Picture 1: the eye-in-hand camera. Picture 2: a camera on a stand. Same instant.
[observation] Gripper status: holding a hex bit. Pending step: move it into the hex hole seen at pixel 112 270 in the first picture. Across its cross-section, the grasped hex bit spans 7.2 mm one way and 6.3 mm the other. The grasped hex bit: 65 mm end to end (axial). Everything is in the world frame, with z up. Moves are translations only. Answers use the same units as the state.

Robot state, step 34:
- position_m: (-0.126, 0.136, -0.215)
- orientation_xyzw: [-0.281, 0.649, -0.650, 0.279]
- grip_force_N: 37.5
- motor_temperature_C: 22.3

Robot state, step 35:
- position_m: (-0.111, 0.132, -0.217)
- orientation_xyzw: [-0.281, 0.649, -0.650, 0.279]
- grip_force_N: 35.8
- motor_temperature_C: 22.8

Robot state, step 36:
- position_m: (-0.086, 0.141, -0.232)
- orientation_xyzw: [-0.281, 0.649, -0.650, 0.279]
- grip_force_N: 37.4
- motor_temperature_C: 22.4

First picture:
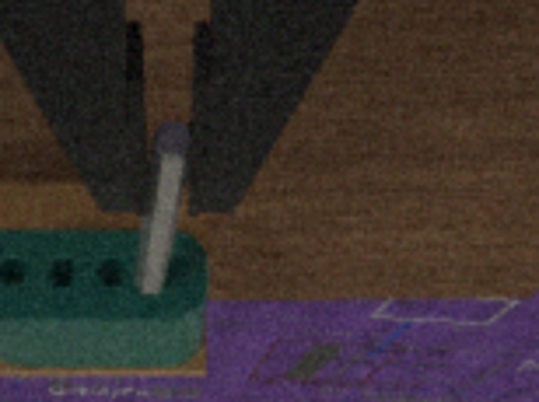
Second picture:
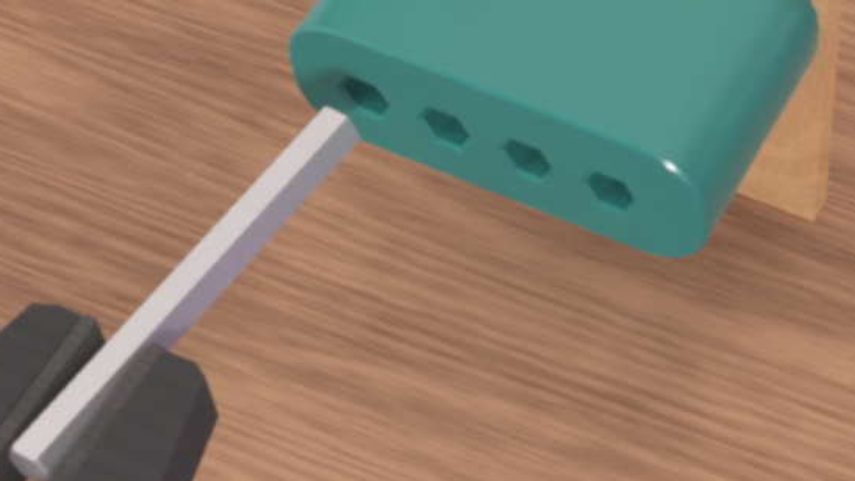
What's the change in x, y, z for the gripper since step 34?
(0.040, 0.005, -0.017)
